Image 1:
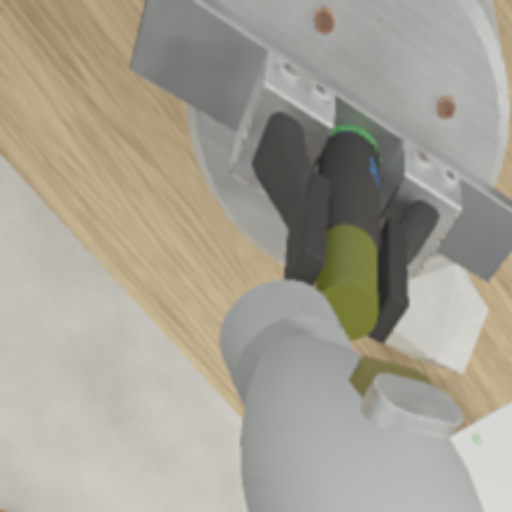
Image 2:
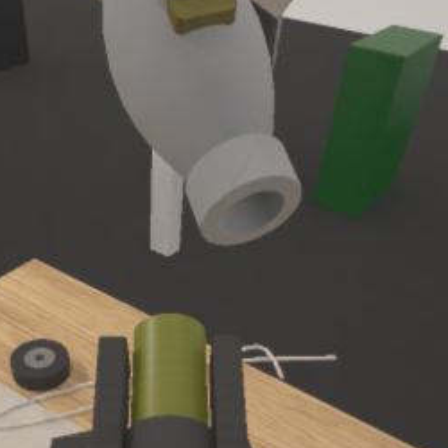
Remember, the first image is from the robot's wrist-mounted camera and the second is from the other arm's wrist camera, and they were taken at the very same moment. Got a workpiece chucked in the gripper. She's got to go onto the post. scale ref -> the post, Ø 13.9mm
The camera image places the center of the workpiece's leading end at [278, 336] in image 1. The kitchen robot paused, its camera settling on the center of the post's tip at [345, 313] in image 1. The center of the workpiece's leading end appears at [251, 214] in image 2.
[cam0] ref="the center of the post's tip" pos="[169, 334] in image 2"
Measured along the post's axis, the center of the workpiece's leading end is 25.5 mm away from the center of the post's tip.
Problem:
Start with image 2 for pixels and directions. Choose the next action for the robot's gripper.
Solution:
Tilt the workpiece's tail end 16° right and 13° away from the camera, pivoting on its leading end. Shift the workpiece 17 mm left and 5 mm away from the camera. Then slide it straight on.
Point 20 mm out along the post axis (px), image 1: [344, 377]
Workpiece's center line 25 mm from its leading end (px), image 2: [212, 119]
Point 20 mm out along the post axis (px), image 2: [169, 255]
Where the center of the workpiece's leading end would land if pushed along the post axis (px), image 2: [261, 315]
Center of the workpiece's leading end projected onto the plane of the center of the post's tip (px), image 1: [285, 251]
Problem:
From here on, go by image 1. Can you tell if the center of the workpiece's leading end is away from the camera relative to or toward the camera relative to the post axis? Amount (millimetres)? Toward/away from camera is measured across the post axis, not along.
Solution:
12 mm toward
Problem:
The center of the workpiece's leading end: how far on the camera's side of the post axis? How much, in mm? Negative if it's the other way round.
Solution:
12
